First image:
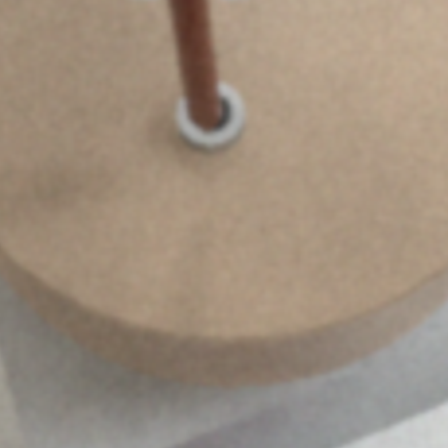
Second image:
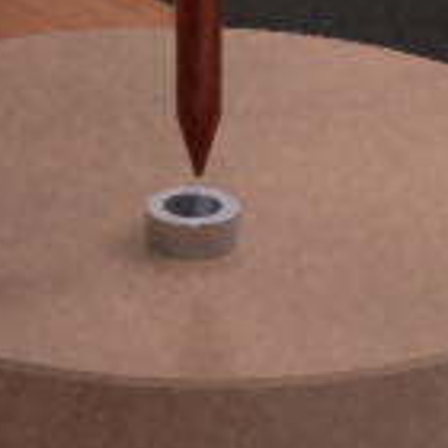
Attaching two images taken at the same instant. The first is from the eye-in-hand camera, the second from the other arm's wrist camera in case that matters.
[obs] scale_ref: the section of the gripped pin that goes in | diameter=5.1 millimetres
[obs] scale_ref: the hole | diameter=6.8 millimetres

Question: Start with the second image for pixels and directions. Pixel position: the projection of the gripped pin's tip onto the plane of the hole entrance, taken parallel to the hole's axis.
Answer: [197, 226]

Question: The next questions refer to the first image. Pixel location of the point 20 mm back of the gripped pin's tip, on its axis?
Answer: [199, 77]

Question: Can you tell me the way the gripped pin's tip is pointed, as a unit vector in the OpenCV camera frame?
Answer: [0.02, 0.50, 0.86]

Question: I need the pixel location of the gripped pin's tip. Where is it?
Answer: [207, 132]

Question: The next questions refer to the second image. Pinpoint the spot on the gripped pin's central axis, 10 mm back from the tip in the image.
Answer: [198, 92]

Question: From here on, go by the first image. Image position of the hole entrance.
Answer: [210, 112]

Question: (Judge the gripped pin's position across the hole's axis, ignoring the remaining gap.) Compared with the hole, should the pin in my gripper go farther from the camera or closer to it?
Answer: It should go farther from the camera.

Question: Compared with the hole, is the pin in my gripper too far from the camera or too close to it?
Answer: It's too close to the camera.

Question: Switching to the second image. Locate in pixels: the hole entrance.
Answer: [192, 205]

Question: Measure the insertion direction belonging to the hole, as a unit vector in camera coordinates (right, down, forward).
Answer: [-0.05, 0.92, 0.38]

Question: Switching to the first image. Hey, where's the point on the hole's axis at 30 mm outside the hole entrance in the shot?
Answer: [204, 26]

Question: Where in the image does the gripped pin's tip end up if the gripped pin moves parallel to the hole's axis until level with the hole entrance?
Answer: [208, 147]

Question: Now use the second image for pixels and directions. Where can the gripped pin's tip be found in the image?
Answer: [198, 177]

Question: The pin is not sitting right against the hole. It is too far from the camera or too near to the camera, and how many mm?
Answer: Too near to the camera, by 5.8 mm.

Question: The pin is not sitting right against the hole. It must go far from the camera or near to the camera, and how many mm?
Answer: Far from the camera, by 5.8 mm.
